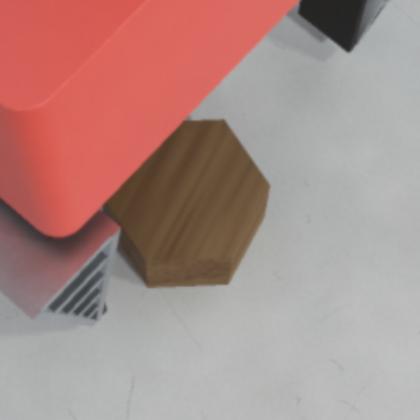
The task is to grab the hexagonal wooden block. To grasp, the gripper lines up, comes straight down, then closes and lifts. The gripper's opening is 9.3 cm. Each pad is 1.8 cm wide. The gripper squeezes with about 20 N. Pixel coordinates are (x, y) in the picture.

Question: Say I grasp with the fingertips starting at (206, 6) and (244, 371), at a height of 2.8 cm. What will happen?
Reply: The fingers miss it, and close on air.
